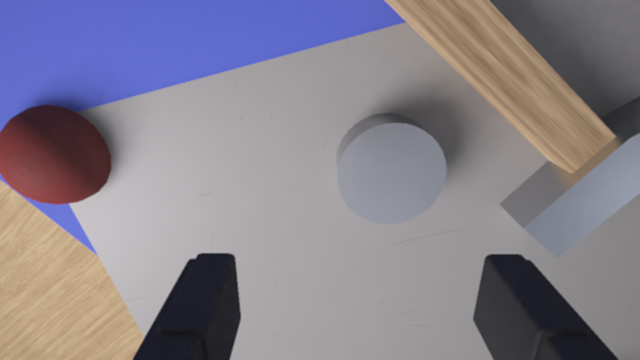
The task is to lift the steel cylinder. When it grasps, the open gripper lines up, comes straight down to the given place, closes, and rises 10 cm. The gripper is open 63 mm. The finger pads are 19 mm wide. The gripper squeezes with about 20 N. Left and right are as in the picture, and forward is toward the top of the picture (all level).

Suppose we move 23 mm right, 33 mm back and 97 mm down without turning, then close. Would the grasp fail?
Yes

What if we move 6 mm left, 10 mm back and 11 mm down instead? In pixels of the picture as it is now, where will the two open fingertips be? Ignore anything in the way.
(228, 292) and (438, 292)

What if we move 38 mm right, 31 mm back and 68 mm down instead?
(357, 248) and (494, 249)
